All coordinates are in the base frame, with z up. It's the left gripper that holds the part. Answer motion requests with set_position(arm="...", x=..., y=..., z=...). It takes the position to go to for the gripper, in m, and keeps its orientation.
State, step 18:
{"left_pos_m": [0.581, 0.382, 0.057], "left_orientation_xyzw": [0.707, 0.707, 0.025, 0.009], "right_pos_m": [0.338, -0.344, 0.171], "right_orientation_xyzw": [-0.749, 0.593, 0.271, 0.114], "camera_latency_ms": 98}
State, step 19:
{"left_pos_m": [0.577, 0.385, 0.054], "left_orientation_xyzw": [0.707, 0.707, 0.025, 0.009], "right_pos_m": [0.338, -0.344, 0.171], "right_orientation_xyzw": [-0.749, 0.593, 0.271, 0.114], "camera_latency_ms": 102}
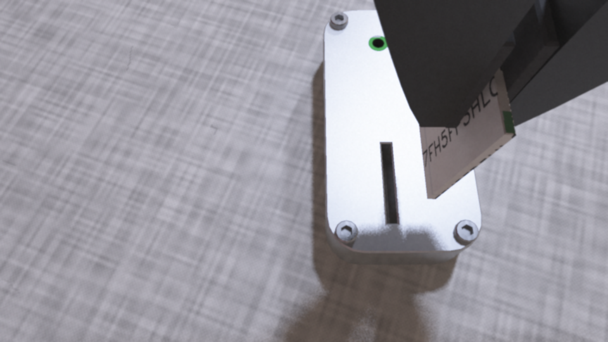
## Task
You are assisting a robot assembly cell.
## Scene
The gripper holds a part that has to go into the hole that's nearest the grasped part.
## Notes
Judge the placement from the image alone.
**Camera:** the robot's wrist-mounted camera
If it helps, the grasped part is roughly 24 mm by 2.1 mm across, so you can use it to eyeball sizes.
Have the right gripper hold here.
set_position(arm="right", x=0.338, y=-0.344, z=0.171)
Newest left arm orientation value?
[0.707, 0.707, 0.025, 0.009]
